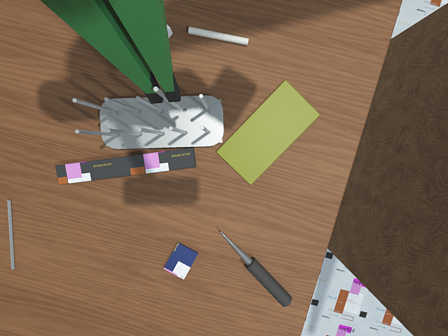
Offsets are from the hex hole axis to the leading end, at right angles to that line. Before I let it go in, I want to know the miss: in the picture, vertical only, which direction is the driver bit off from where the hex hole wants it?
Down
